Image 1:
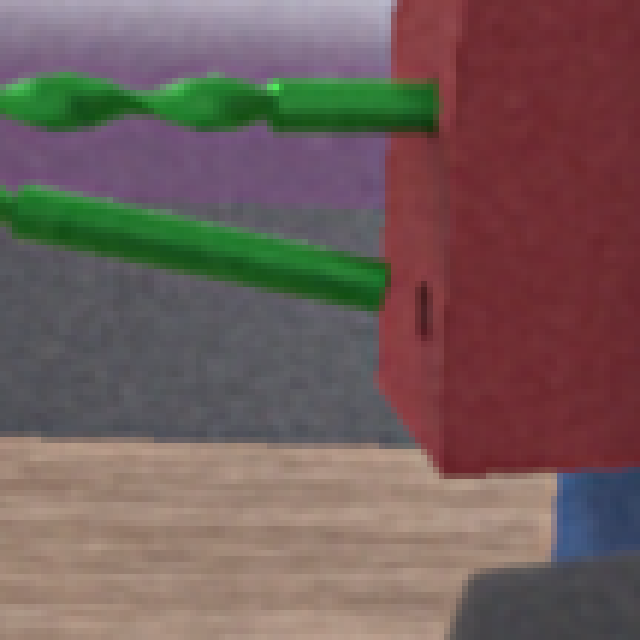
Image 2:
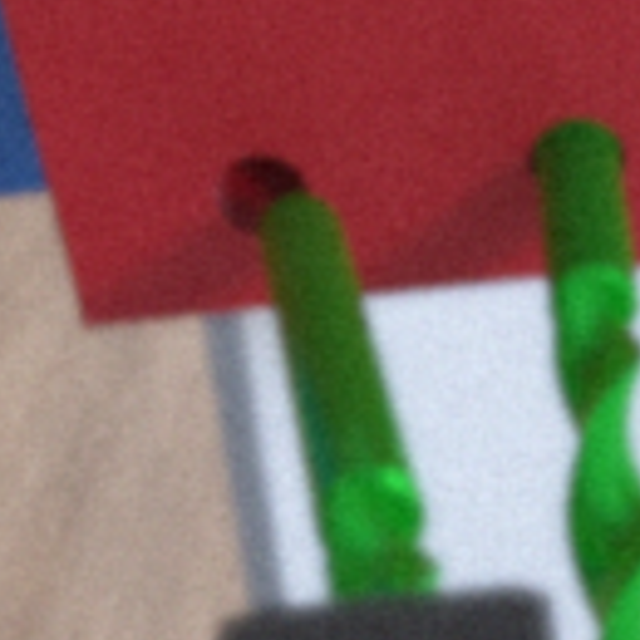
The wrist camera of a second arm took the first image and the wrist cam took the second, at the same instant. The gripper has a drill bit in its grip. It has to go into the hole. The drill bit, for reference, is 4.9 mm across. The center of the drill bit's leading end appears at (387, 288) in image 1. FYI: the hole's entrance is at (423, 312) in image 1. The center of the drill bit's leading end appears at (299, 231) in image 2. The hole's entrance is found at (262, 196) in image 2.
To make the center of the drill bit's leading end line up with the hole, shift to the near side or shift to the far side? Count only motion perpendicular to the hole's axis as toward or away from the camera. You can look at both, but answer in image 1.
Far side

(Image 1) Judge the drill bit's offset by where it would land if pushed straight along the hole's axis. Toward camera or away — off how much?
1.0 mm toward the camera.

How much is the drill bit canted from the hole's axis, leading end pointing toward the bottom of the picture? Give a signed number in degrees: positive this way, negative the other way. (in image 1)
13

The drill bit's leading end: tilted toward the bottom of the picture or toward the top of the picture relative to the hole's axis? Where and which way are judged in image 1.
Down

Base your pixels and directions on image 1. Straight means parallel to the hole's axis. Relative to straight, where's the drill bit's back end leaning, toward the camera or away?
It's leaning away from the camera.
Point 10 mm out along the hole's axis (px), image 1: (313, 315)
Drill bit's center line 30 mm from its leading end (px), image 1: (46, 217)
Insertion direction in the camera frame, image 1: [0.94, 0.01, 0.35]
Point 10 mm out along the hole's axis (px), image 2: (247, 296)
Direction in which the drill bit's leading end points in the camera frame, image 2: [-0.11, -0.19, 0.97]
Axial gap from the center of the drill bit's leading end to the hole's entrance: 3.5 mm
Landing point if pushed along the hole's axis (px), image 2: (303, 197)
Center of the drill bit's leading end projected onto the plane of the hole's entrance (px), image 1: (425, 287)

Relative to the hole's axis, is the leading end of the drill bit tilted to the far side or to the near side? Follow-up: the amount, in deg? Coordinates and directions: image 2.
Far side, 13°

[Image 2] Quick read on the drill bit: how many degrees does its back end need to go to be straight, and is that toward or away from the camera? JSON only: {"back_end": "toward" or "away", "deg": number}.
{"back_end": "away", "deg": 13}
